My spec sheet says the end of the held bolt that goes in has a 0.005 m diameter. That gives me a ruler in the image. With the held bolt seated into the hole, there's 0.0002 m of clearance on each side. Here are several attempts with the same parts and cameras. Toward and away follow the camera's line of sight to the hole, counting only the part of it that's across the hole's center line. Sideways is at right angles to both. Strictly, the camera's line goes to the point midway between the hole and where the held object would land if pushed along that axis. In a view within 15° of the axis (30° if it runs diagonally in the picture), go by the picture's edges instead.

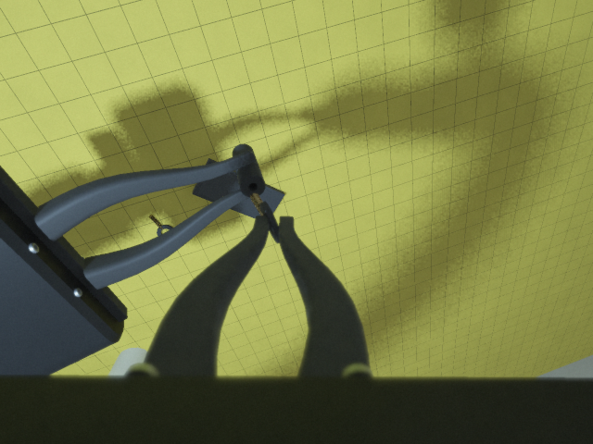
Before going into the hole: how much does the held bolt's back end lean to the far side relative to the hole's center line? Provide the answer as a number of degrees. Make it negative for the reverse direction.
-3
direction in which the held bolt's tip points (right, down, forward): [-0.38, -0.49, 0.79]
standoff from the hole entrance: 5 mm

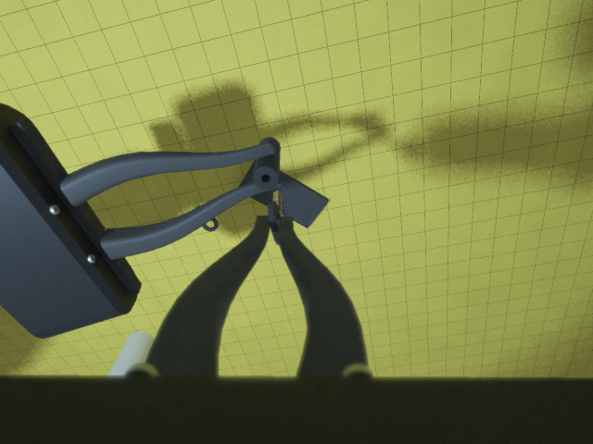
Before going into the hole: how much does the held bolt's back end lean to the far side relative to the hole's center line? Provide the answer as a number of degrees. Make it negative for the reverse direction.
-1
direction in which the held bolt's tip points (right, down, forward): [-0.03, -0.55, 0.83]
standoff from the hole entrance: 1 mm

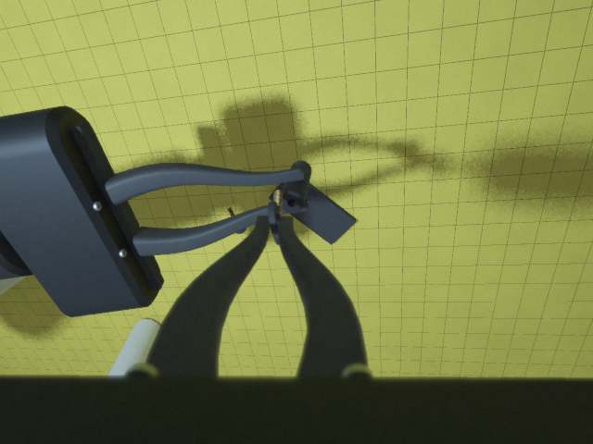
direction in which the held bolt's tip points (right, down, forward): [-0.02, -0.57, 0.82]
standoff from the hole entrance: 0 mm

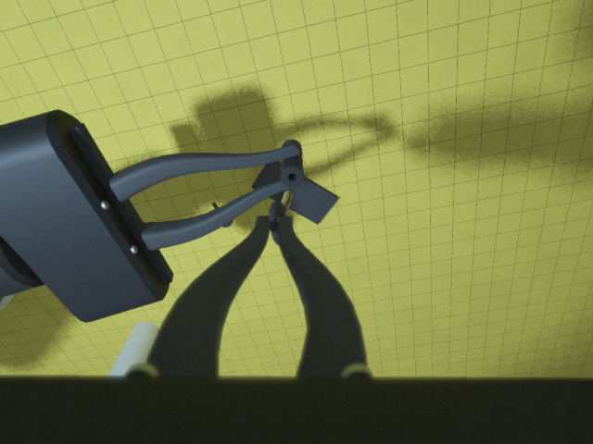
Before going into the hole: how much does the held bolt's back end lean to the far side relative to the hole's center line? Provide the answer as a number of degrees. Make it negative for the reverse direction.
-1
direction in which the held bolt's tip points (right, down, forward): [0.14, -0.55, 0.82]
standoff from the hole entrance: 20 mm

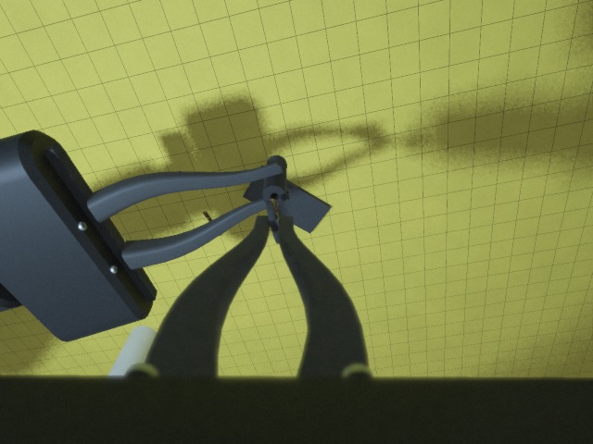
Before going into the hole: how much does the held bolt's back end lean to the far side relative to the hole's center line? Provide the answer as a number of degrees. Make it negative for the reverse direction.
-13
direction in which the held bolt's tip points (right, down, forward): [-0.08, -0.38, 0.92]
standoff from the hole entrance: 10 mm

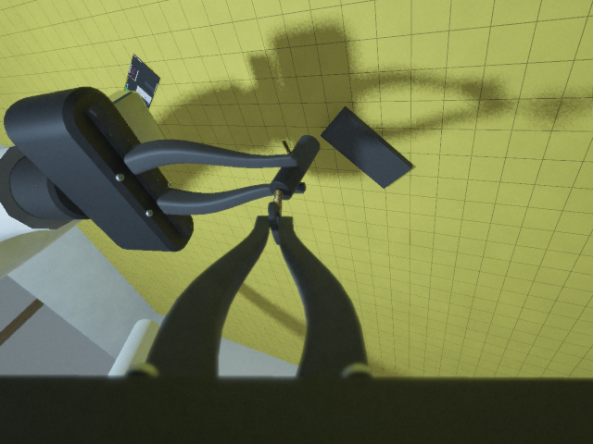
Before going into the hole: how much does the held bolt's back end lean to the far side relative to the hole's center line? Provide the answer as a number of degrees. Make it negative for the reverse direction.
-27
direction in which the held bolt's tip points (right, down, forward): [-0.02, -0.57, 0.82]
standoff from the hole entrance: 3 mm

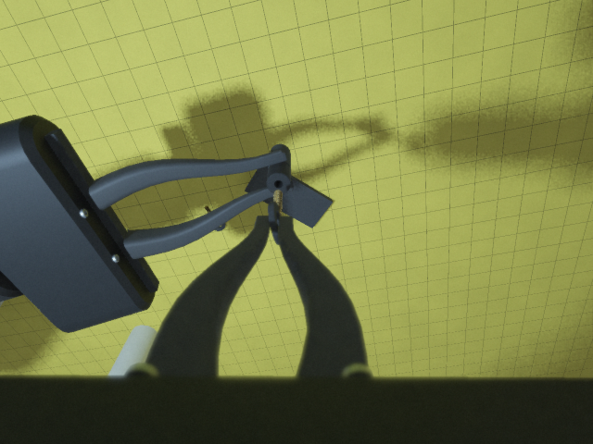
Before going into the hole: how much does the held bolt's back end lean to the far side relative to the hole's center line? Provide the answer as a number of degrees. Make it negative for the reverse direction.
0
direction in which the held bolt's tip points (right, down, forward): [-0.02, -0.57, 0.82]
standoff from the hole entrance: 11 mm

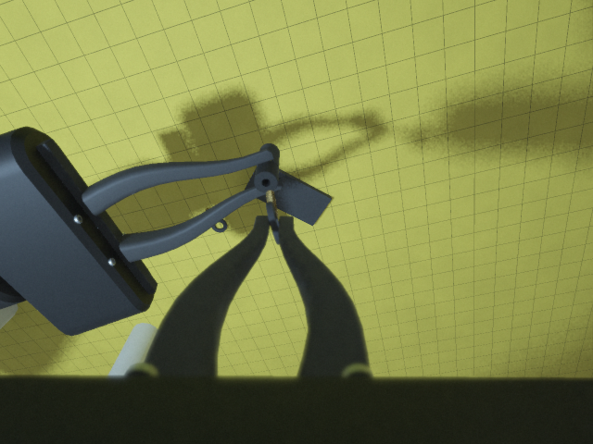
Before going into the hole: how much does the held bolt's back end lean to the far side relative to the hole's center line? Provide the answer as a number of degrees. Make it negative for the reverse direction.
-1
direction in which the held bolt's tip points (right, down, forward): [-0.14, -0.56, 0.81]
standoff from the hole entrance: 15 mm
